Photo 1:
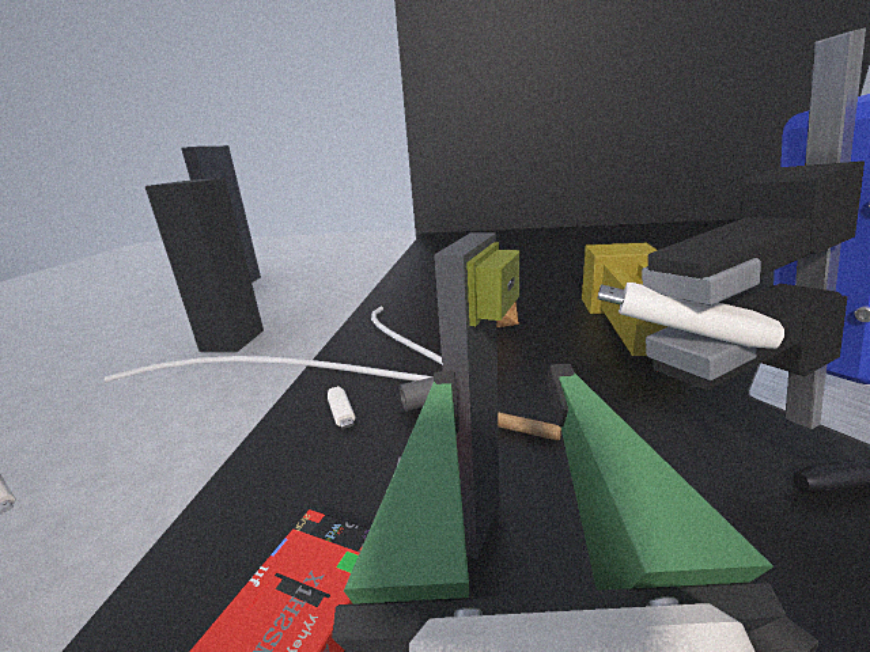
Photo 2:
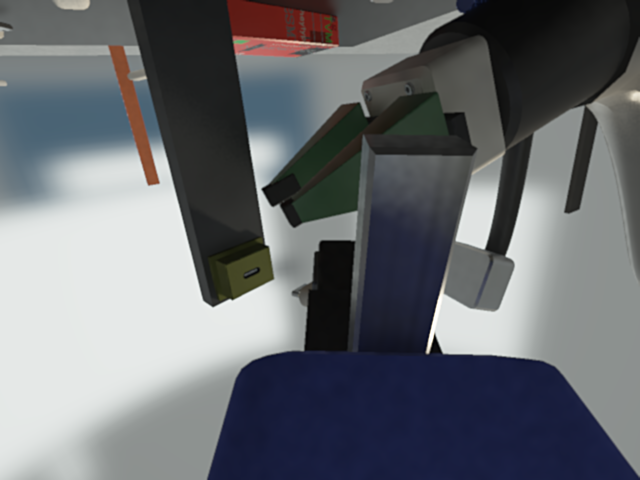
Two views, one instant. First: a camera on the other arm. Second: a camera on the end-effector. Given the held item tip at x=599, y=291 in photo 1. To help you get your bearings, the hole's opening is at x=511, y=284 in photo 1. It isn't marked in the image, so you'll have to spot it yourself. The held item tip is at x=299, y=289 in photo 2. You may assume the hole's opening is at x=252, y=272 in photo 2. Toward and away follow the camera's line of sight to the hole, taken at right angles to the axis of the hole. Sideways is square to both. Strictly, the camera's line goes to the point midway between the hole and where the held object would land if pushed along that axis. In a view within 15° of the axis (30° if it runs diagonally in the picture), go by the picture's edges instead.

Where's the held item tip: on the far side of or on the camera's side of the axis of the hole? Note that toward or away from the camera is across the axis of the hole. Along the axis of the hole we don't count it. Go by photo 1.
Camera's side
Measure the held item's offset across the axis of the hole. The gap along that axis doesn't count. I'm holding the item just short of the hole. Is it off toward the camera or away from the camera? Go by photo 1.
It's off toward the camera.
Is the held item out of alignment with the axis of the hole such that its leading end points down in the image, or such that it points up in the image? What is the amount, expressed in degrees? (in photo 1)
Up, 10°
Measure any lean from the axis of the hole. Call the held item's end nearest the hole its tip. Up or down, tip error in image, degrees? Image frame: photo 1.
Up 10°
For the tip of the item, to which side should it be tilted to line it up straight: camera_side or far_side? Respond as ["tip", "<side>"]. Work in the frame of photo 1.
["tip", "far_side"]
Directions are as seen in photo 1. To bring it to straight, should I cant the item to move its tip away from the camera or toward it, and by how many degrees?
Tip away from the camera, 5°
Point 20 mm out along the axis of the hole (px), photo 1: x=573, y=288
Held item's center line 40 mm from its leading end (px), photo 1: x=751, y=328
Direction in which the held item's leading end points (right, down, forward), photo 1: [-0.91, -0.28, 0.31]
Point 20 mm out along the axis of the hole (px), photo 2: x=281, y=286
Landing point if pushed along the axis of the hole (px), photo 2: x=257, y=271
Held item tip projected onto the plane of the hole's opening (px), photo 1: x=508, y=285
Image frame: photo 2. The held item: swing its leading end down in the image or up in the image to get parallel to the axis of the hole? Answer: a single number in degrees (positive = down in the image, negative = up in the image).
-8
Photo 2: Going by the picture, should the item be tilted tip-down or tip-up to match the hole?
tip-up
